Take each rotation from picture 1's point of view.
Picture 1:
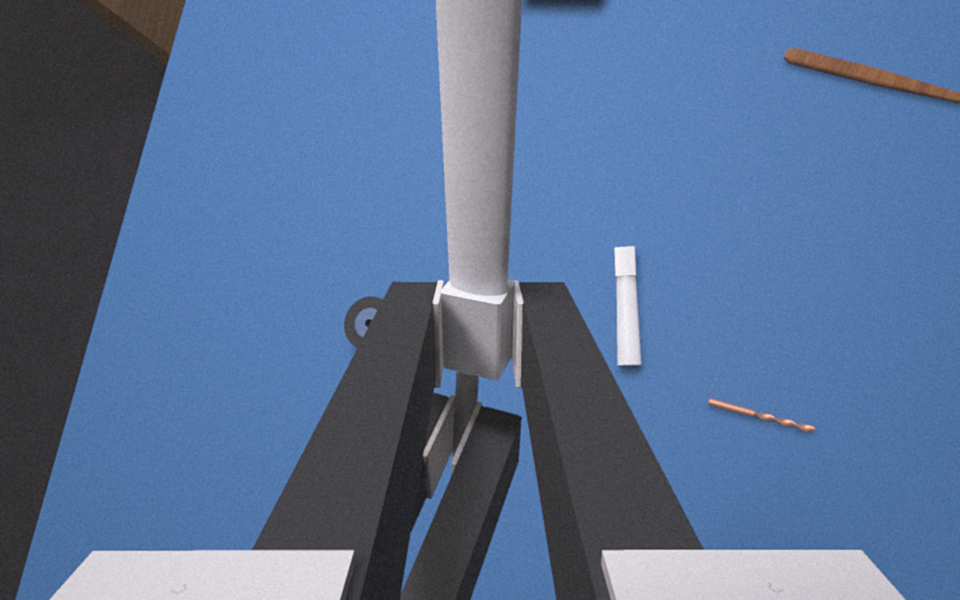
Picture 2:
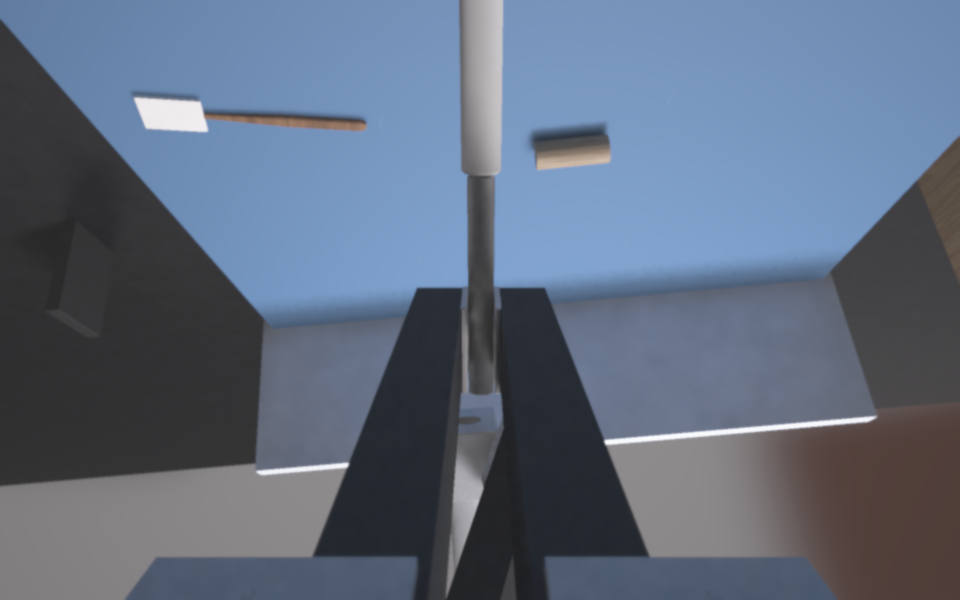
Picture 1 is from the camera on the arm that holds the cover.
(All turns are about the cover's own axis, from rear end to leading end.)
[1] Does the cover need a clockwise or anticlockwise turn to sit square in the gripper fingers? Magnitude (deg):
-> Anticlockwise, 21.3°
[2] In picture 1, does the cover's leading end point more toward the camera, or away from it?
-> Away
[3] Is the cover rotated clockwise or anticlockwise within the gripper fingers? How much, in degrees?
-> Clockwise, 21.3°
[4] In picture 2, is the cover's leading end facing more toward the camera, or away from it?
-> Toward
